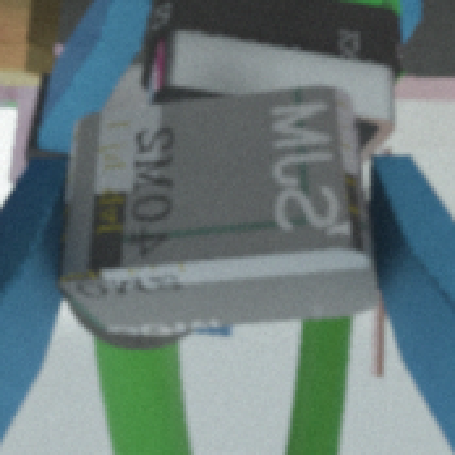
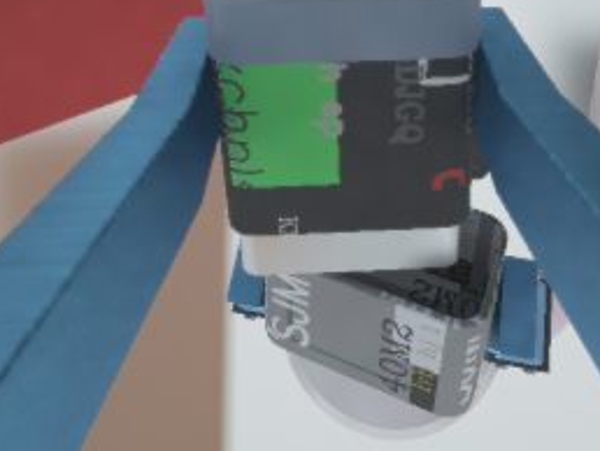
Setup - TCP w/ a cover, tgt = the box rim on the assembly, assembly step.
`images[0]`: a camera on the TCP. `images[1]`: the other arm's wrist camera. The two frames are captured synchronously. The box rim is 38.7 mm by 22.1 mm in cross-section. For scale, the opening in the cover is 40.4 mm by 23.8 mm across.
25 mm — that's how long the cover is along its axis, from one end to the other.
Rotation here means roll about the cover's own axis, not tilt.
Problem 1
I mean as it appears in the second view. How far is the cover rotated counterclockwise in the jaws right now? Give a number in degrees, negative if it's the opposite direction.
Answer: -12
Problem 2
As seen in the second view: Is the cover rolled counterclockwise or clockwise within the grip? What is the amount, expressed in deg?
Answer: clockwise, 12°
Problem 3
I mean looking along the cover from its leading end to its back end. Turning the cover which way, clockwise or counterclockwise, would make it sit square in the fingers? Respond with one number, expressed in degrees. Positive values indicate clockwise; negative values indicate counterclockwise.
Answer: -12
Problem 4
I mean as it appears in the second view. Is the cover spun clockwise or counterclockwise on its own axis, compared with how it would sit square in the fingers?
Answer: clockwise
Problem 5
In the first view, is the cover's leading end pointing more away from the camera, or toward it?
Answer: away
